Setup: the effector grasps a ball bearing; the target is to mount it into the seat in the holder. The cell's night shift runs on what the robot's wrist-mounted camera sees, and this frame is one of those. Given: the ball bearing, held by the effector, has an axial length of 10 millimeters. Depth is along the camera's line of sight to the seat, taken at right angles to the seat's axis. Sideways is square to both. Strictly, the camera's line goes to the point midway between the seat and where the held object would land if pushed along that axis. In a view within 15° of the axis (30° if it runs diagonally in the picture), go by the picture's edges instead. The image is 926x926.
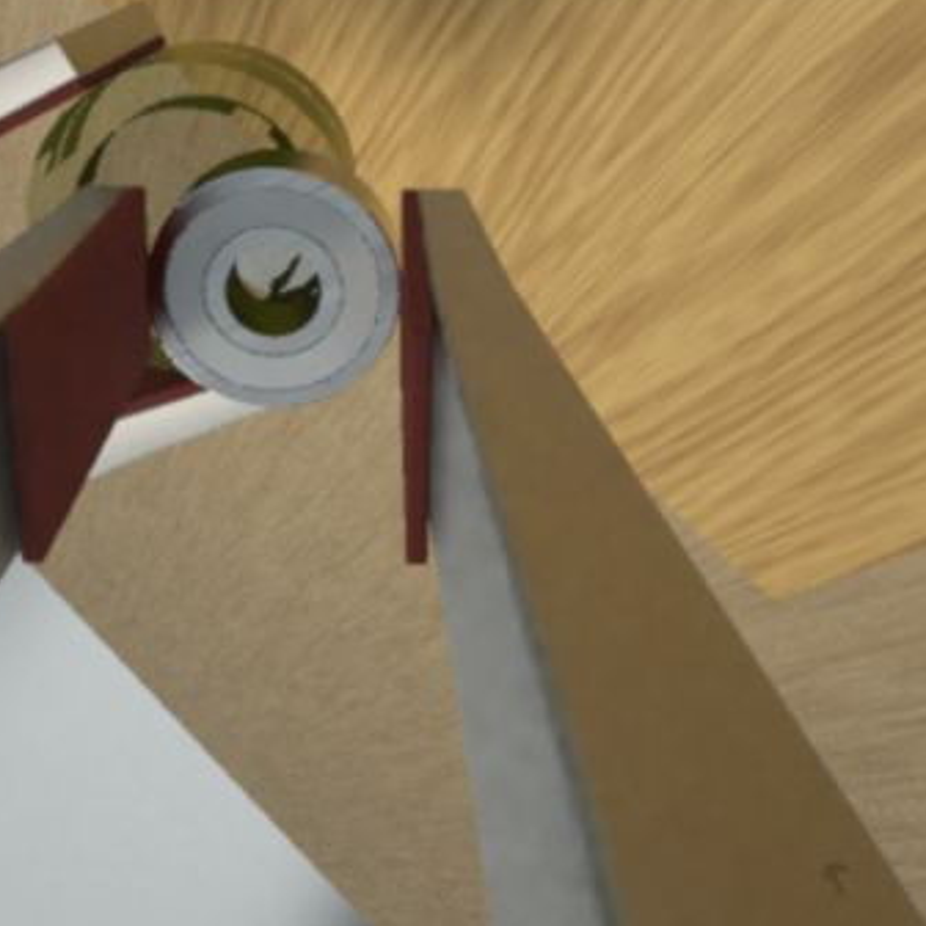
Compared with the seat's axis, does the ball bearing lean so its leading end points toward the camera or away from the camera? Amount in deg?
0 deg
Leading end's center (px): (281, 262)
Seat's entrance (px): (189, 222)
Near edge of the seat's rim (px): (234, 119)
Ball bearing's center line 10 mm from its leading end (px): (273, 291)
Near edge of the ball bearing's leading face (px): (330, 159)
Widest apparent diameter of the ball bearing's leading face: 237 px
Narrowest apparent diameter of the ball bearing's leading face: 221 px
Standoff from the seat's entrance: 0.0049 m
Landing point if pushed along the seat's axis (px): (285, 250)
